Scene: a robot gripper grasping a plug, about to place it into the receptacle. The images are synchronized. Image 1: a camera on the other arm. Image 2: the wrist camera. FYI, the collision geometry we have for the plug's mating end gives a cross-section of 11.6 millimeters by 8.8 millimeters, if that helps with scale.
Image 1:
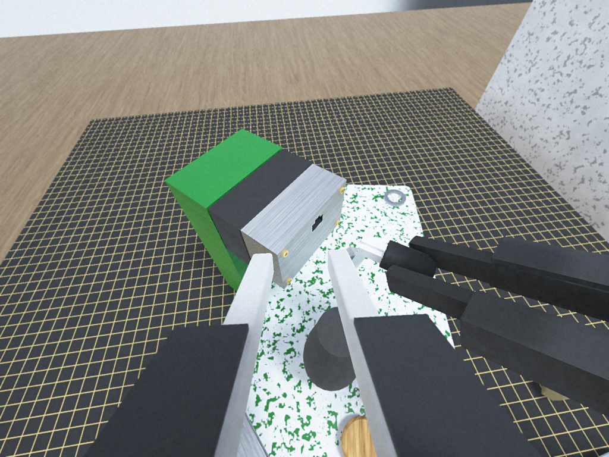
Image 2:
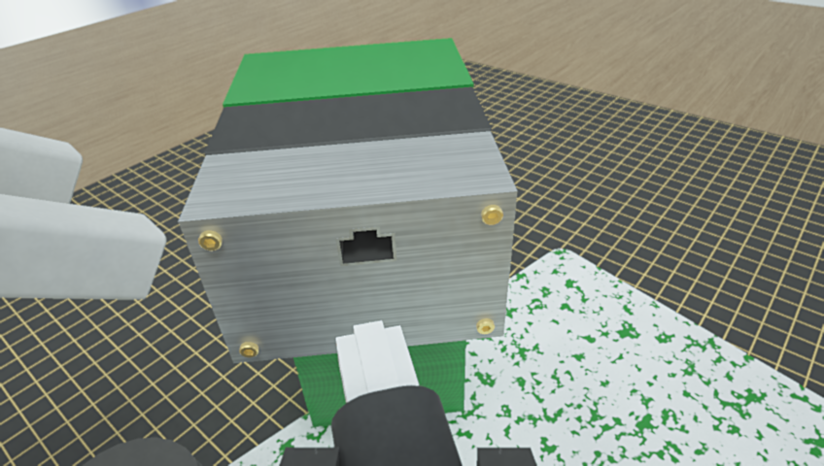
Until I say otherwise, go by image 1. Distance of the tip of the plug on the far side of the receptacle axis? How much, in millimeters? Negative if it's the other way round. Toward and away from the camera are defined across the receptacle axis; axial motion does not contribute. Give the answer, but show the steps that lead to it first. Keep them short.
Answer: Image 1: tip at (360, 243), receptacle at (317, 222)
Image 2: tip at (368, 342), receptacle at (367, 249)
Let g be the gap along the axis, d the offset away from image 1's camera, and s the offset downward in image 1
s ≈ -2.3 mm
In image 1 it looks 28.8 mm out along the axis: 0.94 g + 0.33 d = 28.8
In image 2 it looks -0.4 mm across the axis (right is positive): 0.6 d - 0.8 s = -0.4
Solving: g = 31.9 mm, d = -3.7 mm
Answer: -3.7
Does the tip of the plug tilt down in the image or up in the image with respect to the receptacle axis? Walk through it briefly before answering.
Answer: Tip at (360, 243)
30 mm back along its center line: (409, 263)
If it were straight, that would be at (407, 269)
The difference has a component of 6.2 px up in the image
At about 1.75 px/mm, that's 6.2 / 1.75 = 3.5 mm
Its rear end leans asin(3.5 / 30) = 7° that way, so its tip points down in the image
Answer: Down
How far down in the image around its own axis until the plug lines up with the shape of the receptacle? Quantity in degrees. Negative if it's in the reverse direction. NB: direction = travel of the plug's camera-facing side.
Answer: 3
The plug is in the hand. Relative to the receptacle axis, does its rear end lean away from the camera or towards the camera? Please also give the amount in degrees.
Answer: 6 deg away
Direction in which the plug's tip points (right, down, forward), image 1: [-0.88, -0.38, 0.27]
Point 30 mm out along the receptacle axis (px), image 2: (371, 350)
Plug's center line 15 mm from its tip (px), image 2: (386, 413)
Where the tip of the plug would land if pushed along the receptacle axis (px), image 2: (364, 235)
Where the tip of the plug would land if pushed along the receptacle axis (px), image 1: (317, 219)
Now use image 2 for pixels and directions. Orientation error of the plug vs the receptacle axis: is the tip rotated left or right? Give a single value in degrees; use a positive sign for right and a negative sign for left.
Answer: -9
